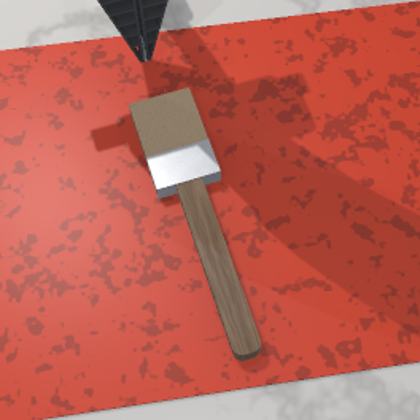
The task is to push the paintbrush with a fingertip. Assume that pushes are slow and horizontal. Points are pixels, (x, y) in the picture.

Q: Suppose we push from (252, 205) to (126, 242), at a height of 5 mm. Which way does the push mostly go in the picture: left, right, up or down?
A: left

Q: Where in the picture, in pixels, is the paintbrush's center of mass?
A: (192, 193)

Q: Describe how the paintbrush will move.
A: It slides, and turns clockwise by about 40° (seen from above).
